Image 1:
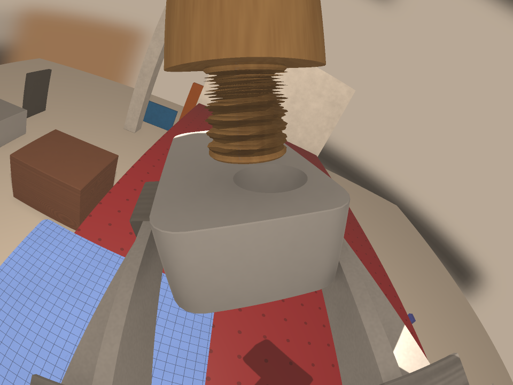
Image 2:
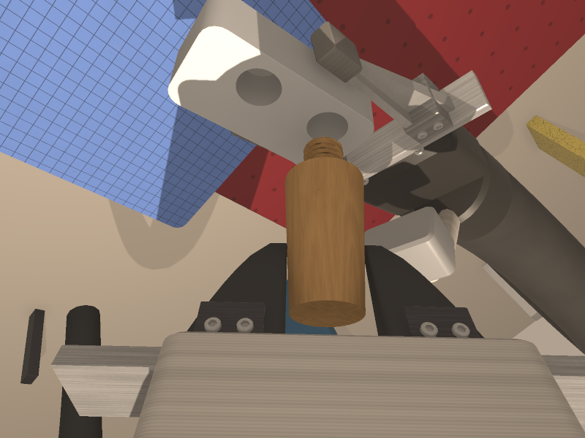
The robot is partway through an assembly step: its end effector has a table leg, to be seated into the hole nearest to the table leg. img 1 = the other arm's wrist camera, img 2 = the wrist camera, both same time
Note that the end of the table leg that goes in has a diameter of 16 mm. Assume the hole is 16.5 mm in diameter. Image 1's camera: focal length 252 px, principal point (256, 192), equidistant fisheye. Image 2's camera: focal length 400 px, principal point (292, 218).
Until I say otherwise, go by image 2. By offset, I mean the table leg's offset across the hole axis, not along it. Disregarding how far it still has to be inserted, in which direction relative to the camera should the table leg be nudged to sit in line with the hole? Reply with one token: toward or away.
toward
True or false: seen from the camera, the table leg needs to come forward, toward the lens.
True
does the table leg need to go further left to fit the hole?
no
